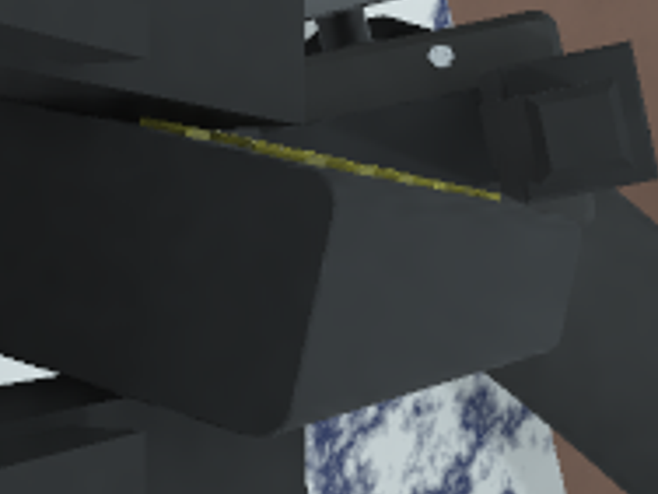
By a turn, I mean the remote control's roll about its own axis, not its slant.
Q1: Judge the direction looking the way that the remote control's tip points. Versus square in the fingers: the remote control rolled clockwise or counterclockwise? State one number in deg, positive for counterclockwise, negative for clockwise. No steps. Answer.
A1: -13
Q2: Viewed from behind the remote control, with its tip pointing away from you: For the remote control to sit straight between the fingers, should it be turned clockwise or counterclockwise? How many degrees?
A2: counterclockwise, 13°
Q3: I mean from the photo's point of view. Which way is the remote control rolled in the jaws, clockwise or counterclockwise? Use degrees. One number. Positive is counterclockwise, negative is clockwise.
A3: -13
